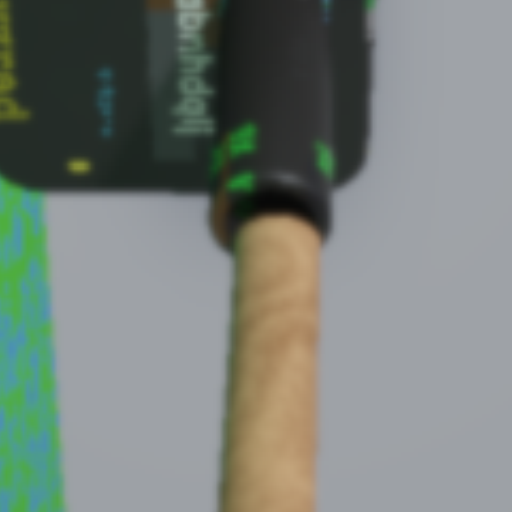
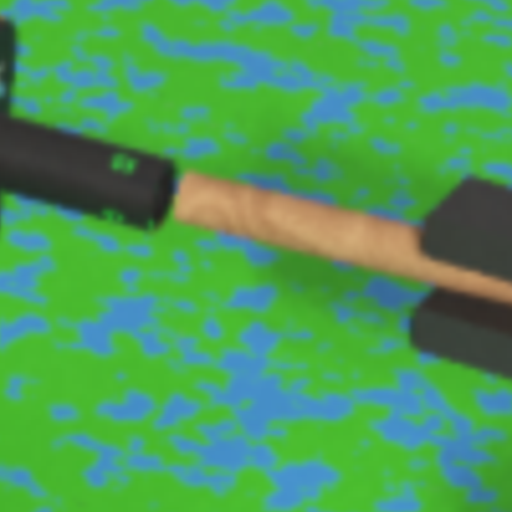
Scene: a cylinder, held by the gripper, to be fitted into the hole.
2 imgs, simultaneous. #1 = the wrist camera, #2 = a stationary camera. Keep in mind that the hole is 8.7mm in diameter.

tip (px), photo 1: (277, 246)
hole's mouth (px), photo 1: (270, 224)
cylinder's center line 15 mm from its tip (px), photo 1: (271, 378)
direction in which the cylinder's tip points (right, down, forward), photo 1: [0.04, -0.67, 0.74]
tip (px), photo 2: (182, 196)
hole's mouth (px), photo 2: (164, 196)
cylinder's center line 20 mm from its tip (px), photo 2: (310, 227)
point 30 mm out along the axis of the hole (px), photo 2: (352, 248)
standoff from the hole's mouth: 3 mm
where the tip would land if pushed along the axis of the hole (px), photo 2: (165, 191)
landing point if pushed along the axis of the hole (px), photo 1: (277, 227)
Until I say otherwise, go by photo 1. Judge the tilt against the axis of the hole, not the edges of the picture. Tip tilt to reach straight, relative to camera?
6° away from the camera.
